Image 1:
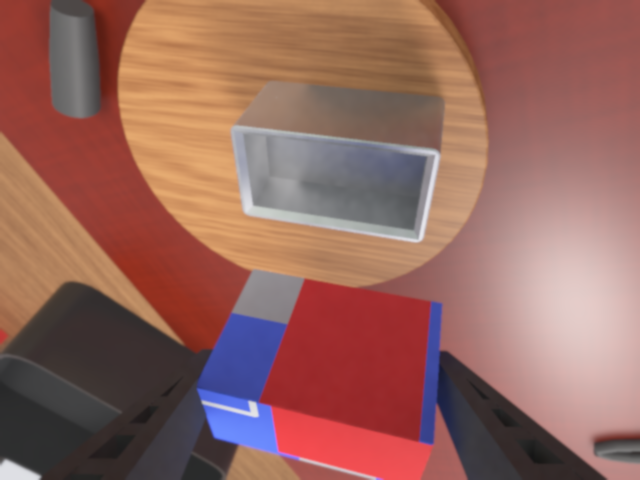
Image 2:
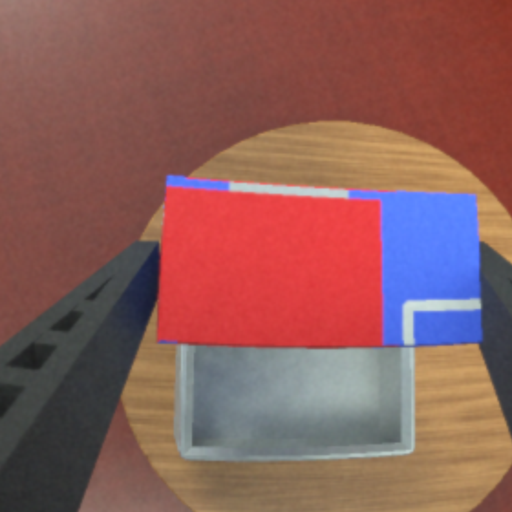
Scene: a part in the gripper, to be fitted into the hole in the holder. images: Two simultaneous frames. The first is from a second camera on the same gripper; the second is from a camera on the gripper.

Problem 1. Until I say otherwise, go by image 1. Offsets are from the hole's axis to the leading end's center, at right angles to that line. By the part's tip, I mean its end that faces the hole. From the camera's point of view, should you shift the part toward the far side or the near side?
The near side
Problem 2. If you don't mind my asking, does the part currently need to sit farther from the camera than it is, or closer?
closer
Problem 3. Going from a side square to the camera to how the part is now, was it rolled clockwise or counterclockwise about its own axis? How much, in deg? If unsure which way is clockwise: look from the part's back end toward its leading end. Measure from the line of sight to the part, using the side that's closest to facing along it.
Counterclockwise, 7°
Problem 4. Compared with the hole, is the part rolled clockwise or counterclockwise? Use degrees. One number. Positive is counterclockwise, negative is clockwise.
0
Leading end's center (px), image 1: (342, 313)
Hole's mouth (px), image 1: (329, 187)
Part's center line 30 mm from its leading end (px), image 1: (314, 420)
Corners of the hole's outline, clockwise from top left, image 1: (240, 136), (427, 159), (413, 234), (250, 209)
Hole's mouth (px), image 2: (302, 396)
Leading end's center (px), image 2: (283, 288)
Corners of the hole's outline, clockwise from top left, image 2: (195, 339), (403, 342), (404, 443), (192, 447)
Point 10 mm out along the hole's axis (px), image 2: (313, 399)
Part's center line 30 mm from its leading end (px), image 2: (323, 270)
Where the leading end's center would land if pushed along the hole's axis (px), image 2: (262, 297)
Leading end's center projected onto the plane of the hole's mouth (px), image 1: (359, 252)
